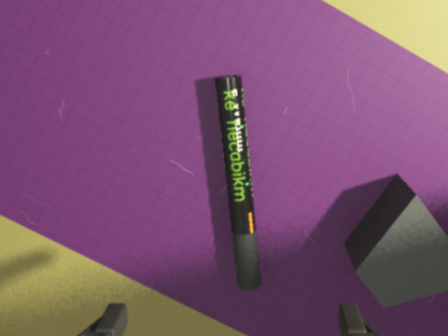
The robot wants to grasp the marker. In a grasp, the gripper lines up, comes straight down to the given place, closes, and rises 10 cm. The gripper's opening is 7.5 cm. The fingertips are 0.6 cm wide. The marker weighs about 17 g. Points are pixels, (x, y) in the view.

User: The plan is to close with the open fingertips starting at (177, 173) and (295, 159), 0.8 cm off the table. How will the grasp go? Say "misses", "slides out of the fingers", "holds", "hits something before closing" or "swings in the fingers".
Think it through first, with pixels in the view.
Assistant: Way in: clear.
The fingers overlap it by 0.8 cm from their tips.
Width at the pads: 1.5 cm
Once gripped, the pads press on it about 5° from head-on.
Weight: about 17 g
Center of mass: (239, 186), 1.3 cm horizontally from the middle of where it's gripped
The pads can hold that.
Answer: holds
